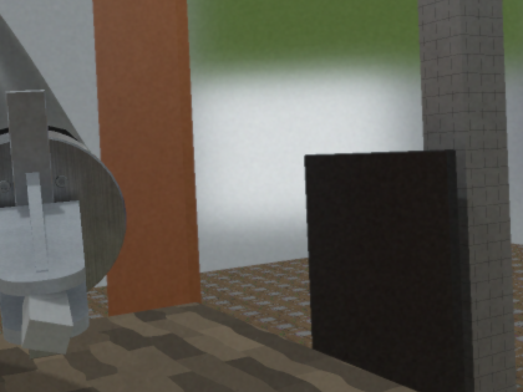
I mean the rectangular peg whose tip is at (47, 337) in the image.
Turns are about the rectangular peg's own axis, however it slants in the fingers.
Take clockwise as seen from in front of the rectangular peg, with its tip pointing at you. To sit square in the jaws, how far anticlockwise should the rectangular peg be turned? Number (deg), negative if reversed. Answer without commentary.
19

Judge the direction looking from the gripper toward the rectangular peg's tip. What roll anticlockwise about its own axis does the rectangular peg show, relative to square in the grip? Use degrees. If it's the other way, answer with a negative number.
19

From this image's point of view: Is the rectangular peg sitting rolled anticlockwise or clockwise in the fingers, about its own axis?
clockwise
